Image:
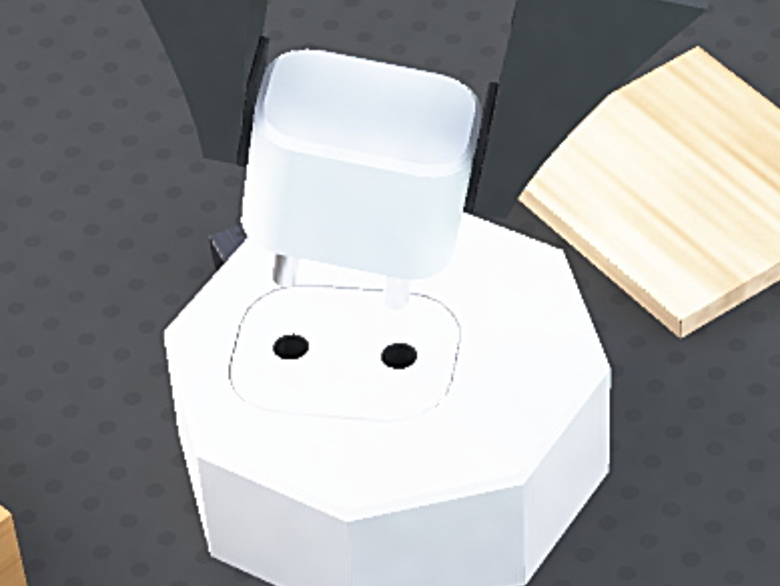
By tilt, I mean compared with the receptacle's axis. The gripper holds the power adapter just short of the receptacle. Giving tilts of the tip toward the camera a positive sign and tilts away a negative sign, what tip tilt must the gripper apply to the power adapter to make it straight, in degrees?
+3°
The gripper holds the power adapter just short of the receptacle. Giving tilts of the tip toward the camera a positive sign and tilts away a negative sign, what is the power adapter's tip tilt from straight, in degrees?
-3°
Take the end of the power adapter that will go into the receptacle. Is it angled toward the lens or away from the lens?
Away from the lens
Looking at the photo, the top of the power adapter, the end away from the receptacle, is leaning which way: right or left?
right
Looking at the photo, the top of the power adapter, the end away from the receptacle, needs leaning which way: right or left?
left
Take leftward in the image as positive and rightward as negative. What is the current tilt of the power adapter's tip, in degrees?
10°
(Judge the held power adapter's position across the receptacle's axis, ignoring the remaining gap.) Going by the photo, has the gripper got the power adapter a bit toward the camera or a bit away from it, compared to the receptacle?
A bit toward the camera, 2 mm.
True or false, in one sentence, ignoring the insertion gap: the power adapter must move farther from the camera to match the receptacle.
True, it must move farther from the camera.
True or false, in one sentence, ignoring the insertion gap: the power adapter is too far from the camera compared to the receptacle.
False, it is not too far from the camera.
